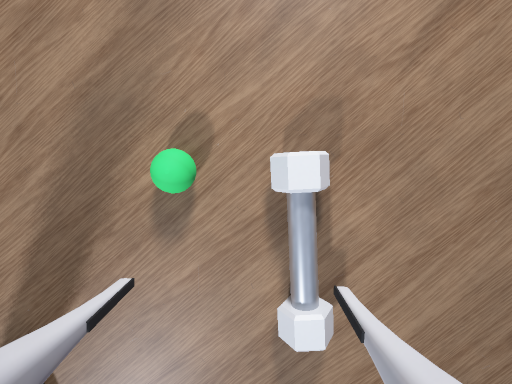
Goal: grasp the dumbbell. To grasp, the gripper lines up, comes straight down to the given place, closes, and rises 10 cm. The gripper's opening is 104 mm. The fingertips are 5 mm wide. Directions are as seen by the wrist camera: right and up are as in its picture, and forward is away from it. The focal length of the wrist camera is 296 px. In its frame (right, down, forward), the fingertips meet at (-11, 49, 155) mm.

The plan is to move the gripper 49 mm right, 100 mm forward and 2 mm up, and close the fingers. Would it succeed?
Yes

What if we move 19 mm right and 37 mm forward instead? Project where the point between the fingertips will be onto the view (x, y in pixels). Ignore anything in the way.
(267, 267)

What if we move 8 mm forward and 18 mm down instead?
(235, 314)

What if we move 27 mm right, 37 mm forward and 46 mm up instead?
(279, 197)

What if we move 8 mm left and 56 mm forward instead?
(228, 260)
